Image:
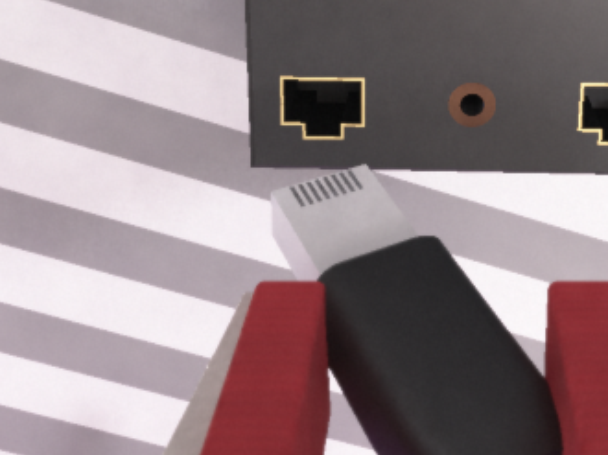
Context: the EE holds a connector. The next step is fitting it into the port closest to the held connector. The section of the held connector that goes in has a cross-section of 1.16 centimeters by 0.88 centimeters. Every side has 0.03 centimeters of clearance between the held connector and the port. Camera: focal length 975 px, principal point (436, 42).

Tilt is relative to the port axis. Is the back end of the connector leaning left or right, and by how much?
Right, 33°

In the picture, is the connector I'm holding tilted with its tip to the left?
Yes

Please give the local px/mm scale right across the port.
6.5

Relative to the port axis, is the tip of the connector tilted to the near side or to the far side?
Near side

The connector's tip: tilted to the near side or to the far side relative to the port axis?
Near side

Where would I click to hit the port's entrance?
(322, 101)

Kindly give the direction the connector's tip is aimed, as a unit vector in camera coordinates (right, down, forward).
[-0.48, -0.50, 0.72]

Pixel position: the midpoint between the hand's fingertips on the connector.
(436, 350)

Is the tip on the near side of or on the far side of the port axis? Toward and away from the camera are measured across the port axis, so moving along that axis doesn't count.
Near side

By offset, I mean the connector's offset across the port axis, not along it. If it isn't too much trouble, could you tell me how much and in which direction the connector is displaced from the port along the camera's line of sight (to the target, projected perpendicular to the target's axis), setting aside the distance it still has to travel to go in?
3.8 mm toward the camera

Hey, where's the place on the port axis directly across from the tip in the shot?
(285, 220)

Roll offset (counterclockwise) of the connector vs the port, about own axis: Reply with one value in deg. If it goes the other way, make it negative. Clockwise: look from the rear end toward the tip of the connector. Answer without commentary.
1

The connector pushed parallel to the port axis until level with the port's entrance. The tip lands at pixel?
(348, 84)

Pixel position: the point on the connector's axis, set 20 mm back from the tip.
(397, 320)

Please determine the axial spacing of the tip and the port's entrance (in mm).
39.1 mm

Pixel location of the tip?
(318, 198)
